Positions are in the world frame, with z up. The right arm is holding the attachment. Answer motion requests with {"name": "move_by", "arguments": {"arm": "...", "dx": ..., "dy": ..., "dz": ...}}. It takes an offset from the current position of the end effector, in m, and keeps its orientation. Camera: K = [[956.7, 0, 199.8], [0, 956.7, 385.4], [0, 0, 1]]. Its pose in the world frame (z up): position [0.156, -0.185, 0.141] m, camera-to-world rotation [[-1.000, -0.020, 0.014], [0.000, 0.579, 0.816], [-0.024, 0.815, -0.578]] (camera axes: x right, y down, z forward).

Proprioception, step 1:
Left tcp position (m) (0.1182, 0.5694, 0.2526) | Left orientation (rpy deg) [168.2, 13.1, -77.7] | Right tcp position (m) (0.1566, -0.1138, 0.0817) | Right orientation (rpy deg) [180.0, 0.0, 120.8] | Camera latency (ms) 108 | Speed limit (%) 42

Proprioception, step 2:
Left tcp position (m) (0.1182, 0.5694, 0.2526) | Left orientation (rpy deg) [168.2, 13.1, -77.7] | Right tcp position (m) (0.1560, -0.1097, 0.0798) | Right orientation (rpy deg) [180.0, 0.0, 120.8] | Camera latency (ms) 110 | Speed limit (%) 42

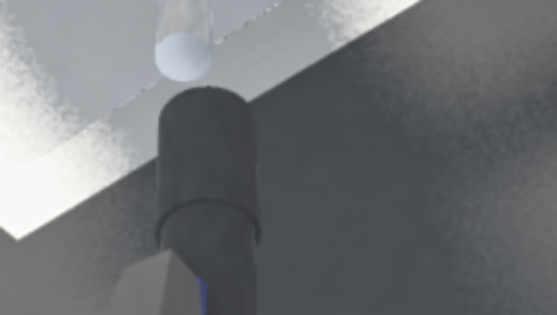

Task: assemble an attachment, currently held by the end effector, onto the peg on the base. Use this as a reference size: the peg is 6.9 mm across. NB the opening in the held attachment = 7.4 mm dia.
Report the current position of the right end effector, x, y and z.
(0.1560, -0.1097, 0.0798)
